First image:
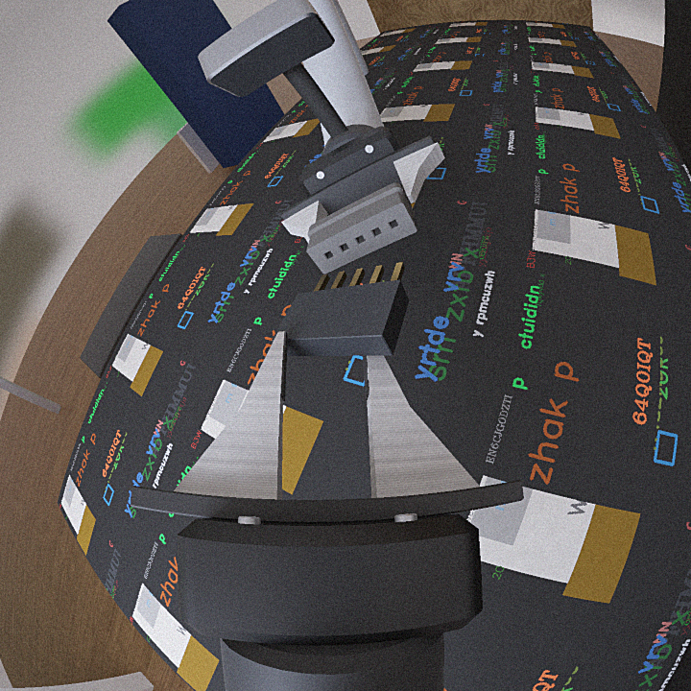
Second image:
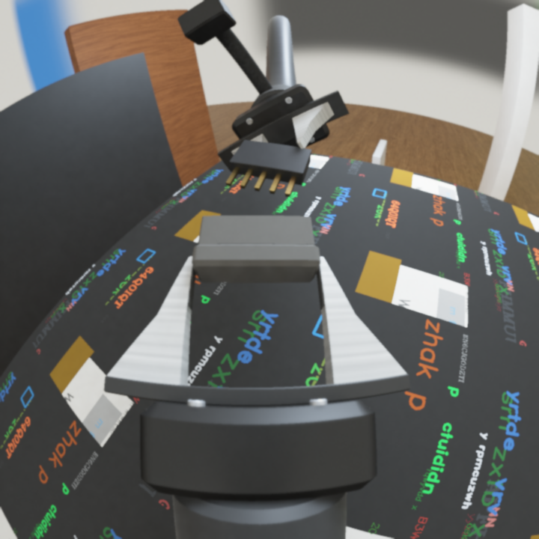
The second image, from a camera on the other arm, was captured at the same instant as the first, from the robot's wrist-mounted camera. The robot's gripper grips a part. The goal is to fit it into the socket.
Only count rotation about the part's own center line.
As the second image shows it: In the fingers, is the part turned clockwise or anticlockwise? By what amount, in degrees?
30° clockwise
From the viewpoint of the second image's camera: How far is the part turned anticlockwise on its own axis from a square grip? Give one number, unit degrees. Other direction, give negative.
-30
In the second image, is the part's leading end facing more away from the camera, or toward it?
Toward
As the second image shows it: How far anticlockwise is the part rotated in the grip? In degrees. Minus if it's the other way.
-30
